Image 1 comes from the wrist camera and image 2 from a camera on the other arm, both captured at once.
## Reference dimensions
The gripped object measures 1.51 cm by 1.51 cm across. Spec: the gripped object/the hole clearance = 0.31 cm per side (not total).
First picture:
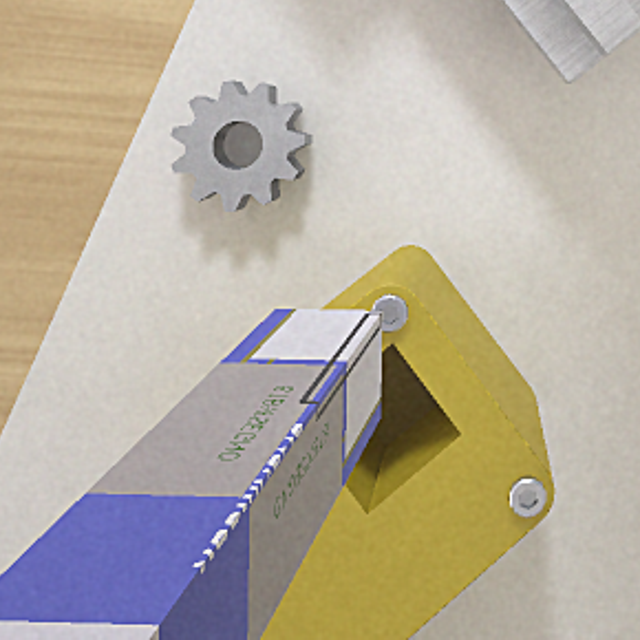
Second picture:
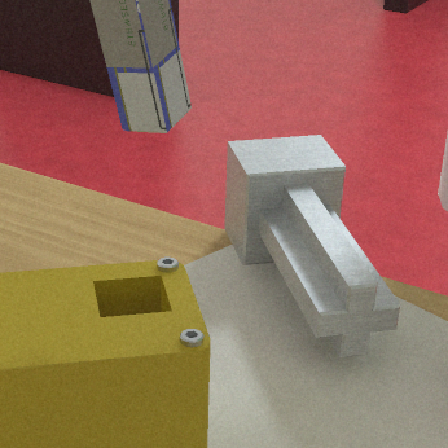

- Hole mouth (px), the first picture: (380, 427)
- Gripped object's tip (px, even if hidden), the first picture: (329, 360)
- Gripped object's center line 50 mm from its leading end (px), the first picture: (163, 582)
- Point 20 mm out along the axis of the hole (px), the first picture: (368, 465)
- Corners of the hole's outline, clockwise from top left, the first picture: (297, 420), (392, 342), (461, 434), (367, 514)
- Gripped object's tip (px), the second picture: (157, 121)
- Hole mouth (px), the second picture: (131, 295)
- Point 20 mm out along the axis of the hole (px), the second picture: (130, 236)
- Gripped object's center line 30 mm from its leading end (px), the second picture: (134, 19)
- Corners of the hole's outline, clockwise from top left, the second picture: (93, 281), (161, 275), (172, 311), (100, 317)
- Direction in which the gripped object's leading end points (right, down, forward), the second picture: [0.20, 0.75, 0.63]
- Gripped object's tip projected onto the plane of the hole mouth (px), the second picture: (159, 261)
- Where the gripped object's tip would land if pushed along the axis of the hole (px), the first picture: (366, 300)

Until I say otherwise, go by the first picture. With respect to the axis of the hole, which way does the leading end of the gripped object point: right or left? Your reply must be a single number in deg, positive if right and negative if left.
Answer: +8

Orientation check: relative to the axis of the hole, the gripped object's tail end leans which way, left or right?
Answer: Left

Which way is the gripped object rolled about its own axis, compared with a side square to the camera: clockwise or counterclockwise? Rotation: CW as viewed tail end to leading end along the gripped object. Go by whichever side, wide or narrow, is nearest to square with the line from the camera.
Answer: Counterclockwise

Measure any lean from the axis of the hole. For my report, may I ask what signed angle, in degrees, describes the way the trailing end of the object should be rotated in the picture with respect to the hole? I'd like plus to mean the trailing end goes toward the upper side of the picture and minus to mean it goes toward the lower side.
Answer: +9°

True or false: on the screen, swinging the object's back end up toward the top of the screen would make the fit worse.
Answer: False

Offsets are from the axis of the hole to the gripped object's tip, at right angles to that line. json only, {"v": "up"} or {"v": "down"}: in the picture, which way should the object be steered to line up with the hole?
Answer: {"v": "down"}

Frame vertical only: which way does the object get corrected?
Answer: Toward the bottom

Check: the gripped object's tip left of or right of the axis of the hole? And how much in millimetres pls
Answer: Left, 3 mm

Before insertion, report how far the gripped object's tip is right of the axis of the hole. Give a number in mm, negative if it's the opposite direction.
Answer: -3
